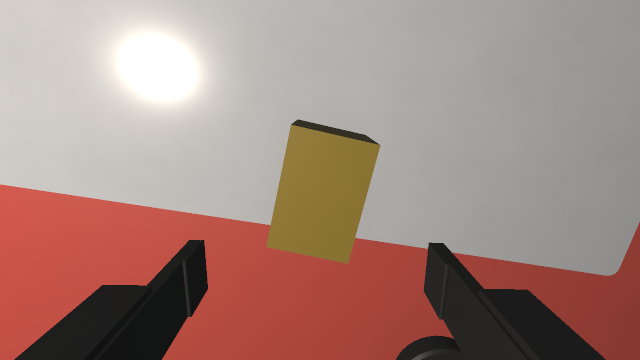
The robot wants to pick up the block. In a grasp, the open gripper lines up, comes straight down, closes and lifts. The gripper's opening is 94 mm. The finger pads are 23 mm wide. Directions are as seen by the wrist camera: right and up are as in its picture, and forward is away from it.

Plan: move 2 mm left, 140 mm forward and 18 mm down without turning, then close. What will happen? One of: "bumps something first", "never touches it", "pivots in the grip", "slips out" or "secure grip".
slips out

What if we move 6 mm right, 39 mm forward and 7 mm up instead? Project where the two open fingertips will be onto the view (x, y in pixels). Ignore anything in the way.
(242, 233) and (412, 235)

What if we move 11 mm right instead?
(232, 264) and (451, 267)

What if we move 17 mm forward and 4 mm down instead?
(219, 264) and (414, 266)

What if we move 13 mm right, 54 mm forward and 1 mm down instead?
(260, 242) and (417, 243)
